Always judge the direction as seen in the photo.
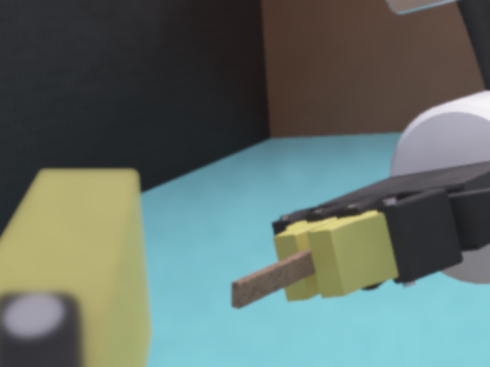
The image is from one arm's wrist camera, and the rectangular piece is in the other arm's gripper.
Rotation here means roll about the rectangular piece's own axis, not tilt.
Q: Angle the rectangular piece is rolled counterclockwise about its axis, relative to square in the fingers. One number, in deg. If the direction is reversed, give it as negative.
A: -15
